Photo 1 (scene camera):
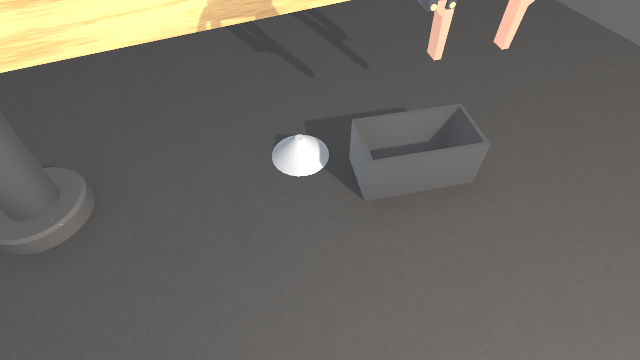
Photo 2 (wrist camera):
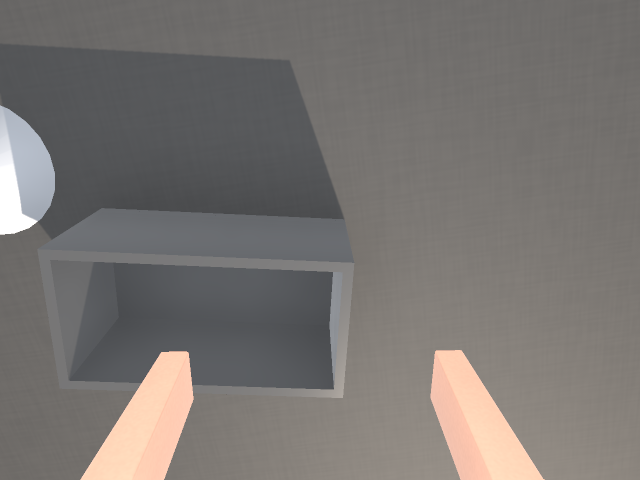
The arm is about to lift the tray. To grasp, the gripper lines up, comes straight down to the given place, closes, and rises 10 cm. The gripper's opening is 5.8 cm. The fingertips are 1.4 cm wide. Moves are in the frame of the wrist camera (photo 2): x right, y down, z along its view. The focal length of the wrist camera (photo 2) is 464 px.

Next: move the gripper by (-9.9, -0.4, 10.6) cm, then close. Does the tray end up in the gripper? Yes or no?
Yes

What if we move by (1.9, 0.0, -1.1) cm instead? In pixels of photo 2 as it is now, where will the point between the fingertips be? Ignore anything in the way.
(397, 390)

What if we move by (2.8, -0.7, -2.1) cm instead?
(454, 369)

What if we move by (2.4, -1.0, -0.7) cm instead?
(418, 339)

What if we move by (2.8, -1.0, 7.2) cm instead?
(385, 296)

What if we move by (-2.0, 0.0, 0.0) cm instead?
(230, 375)

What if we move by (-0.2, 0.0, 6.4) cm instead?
(310, 326)

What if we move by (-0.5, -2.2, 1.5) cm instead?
(296, 278)
